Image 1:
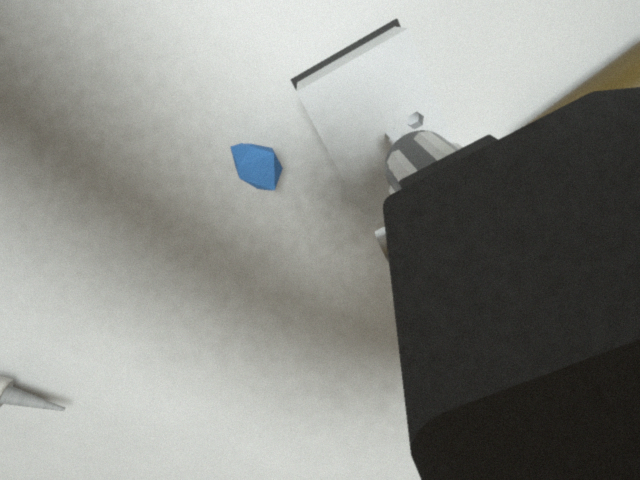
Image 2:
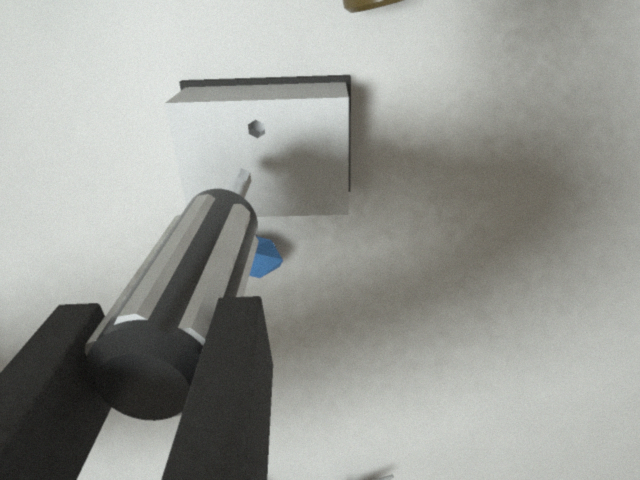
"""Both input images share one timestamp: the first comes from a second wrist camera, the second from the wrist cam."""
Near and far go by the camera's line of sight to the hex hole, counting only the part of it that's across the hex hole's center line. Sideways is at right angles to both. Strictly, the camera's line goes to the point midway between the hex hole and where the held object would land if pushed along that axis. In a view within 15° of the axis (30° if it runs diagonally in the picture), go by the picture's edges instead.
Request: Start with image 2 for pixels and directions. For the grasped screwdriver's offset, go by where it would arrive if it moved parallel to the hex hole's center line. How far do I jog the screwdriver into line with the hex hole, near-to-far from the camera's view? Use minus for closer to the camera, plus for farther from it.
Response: -13.2 mm

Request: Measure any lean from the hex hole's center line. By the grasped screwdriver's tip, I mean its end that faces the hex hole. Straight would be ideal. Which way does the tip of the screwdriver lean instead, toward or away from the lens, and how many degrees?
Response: Away from the lens, 2°

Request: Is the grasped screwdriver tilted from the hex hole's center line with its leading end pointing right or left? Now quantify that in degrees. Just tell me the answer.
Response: right, 1°

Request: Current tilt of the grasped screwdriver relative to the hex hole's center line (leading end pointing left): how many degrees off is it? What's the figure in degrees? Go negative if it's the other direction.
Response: -1

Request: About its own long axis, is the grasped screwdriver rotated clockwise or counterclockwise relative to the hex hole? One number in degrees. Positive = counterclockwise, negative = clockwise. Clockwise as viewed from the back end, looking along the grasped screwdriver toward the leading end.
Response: 2

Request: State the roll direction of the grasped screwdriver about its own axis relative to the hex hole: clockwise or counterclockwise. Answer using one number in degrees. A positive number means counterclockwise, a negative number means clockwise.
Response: 2

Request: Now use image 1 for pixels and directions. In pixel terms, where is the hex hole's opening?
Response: (415, 120)

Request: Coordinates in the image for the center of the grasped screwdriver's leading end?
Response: (392, 136)

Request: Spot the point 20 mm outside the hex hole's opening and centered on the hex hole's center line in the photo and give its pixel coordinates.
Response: (427, 131)

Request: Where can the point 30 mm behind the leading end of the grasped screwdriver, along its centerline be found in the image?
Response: (411, 157)

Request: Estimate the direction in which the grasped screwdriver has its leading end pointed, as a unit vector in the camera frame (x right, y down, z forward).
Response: [-0.07, -0.44, 0.89]

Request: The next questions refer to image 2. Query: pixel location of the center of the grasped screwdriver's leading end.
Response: (242, 176)

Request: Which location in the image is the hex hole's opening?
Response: (256, 129)

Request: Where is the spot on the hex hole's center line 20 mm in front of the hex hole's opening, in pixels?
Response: (249, 145)

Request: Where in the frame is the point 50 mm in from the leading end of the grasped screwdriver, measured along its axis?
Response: (213, 239)

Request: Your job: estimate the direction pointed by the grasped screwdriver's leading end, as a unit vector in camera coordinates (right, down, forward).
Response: [0.01, -0.48, 0.88]

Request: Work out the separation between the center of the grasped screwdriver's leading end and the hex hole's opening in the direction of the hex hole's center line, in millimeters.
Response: 17.9 mm

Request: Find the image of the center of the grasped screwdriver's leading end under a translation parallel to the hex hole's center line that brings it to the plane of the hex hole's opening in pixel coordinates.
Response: (249, 160)

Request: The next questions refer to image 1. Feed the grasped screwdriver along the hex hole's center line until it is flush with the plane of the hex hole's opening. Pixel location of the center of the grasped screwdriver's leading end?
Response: (384, 126)
